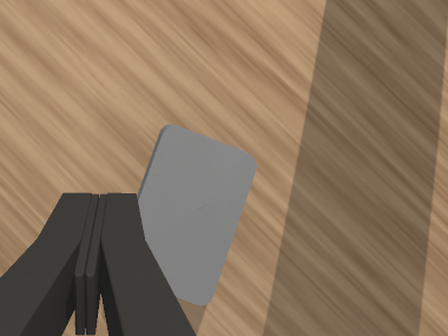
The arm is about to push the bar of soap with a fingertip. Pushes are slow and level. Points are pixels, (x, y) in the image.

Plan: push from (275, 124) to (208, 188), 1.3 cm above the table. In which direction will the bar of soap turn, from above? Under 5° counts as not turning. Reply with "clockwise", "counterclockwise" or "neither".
neither
